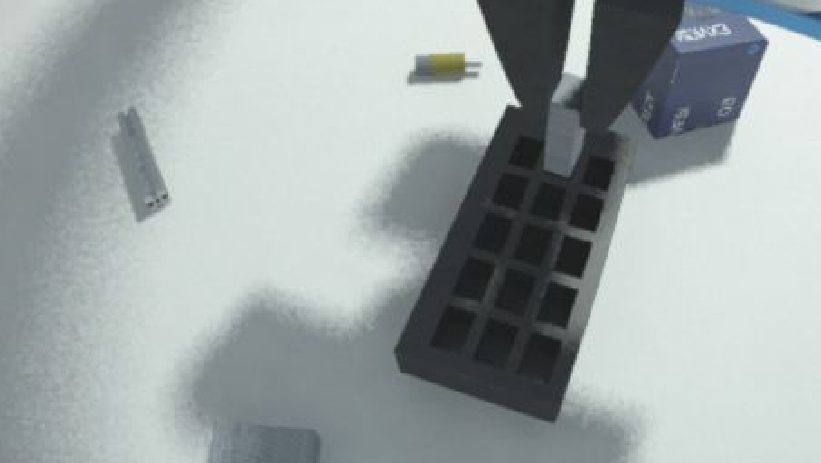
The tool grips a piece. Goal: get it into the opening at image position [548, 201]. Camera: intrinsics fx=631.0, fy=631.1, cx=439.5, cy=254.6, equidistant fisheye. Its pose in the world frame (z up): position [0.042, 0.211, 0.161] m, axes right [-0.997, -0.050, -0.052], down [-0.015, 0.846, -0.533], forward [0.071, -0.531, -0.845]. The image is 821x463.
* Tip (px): (563, 158)
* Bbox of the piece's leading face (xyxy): [543, 140, 582, 178]
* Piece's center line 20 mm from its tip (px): (567, 122)
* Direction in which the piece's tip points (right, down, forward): [0.08, 0.48, 0.87]
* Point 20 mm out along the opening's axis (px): (553, 165)
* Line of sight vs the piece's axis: 38 degrees
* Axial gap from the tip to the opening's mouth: 12 mm
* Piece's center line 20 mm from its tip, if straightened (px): (569, 119)
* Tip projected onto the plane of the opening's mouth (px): (559, 180)
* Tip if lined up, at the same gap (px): (551, 179)
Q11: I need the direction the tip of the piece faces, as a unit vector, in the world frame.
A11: [-0.03, -0.06, -1.00]
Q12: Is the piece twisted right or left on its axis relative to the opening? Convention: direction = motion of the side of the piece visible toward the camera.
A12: Left
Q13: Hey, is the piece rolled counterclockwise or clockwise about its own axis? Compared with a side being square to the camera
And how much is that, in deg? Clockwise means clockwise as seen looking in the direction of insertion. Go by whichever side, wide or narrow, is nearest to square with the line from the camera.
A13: 14 degrees clockwise
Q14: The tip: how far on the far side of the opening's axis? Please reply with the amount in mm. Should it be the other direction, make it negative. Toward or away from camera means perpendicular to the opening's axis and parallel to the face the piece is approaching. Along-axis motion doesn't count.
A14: 10
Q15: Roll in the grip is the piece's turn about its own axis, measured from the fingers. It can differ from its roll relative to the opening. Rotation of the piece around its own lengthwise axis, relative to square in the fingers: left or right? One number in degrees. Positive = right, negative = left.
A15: -5
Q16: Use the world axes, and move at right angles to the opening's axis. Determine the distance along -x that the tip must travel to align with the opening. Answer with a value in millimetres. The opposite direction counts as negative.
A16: -5
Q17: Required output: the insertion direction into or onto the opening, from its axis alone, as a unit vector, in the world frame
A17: [0.00, 0.00, -1.00]
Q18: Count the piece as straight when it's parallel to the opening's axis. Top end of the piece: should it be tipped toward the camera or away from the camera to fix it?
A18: away
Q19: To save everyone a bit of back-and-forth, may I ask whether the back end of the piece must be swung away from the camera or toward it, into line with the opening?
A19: Away
